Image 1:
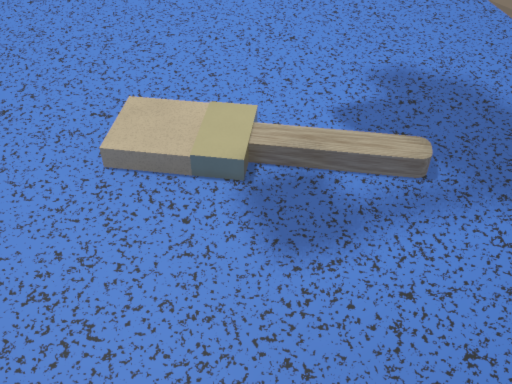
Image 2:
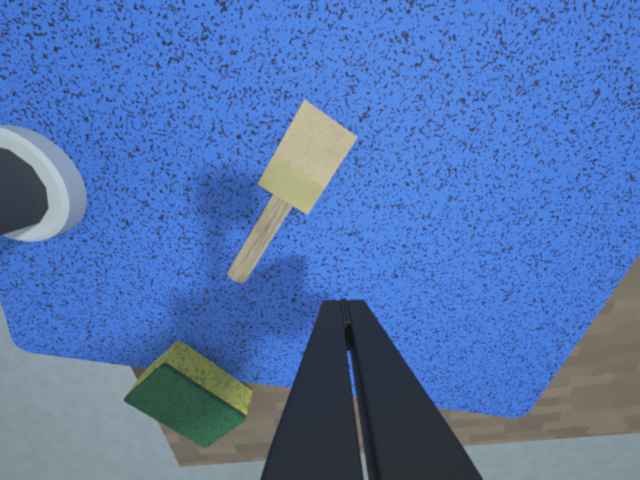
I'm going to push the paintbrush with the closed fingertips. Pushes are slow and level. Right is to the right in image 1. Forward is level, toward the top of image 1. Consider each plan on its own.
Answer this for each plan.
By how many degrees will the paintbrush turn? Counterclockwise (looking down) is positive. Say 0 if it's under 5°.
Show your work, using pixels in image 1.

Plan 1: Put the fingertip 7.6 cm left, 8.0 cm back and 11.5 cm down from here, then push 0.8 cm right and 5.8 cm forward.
Center of mass: [240, 140]
Path: [103, 181] to [141, 111]
Looking along the push, its line passes 5.7 cm left of the center of mass.
Pushing on the left turns it clockwise.
Answer: -29

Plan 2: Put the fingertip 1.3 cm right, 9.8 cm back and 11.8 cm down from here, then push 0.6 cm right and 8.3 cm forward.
Center of mass: [240, 140]
Path: [298, 213] to [299, 108]
Looking along the push, its line passes 3.0 cm right of the center of mass.
Pushing on the right turns it counterclockwise.
Answer: 40

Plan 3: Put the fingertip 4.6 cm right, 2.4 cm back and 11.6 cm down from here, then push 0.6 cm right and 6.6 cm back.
Center of mass: [240, 140]
Path: [350, 115] to [382, 199]
Looking along the push, its line passes 6.1 cm left of the center of mass.
Pushing on the left turns it clockwise.
Answer: -29

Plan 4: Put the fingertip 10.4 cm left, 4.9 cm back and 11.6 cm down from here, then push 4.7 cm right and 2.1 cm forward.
Center of mass: [240, 140]
Path: [61, 142] to [160, 118]
Looking along the push, its line passes 3.5 cm left of the center of mass.
Pushing on the left turns it clockwise.
Answer: -10

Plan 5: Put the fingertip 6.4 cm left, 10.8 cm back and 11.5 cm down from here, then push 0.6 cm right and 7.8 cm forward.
Center of mass: [240, 140]
Path: [119, 226] to [158, 120]
Looking along the push, its line passes 4.5 cm left of the center of mass.
Pushing on the left turns it clockwise.
Answer: -27
